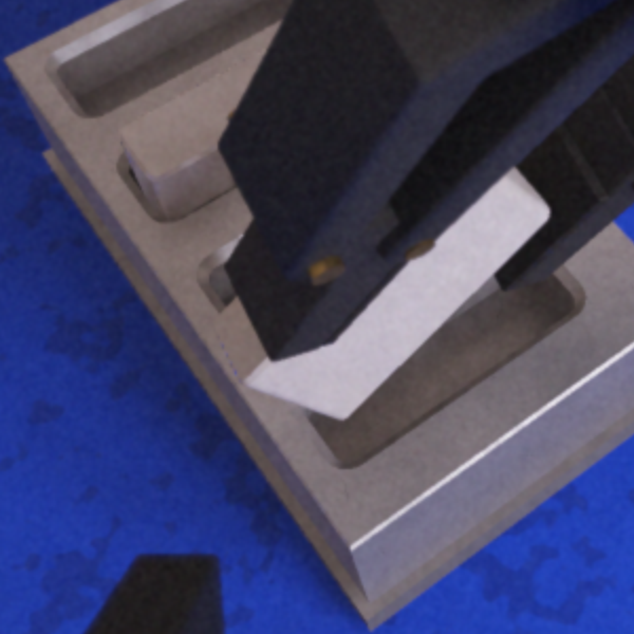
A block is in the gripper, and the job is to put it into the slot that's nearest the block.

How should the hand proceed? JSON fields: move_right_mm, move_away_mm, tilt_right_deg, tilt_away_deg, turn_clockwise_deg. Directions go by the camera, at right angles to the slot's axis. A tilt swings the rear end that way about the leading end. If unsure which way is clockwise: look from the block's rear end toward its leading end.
{"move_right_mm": 1.3, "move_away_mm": -1.6, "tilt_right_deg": 33, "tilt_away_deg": 2, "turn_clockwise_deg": -5}

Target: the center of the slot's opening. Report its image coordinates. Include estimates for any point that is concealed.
(439, 344)

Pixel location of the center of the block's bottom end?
(426, 291)

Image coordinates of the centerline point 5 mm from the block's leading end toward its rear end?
(409, 282)

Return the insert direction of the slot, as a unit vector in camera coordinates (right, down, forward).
[-0.02, 0.51, 0.86]

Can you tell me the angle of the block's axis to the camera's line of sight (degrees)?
41

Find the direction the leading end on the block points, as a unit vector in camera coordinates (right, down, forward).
[0.52, 0.35, 0.78]

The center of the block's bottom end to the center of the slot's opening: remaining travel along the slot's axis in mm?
18 mm

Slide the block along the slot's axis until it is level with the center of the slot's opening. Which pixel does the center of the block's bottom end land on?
(431, 338)

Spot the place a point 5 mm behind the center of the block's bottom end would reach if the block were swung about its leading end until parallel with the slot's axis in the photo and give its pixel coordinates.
(424, 278)

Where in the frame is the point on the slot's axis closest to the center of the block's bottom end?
(434, 299)
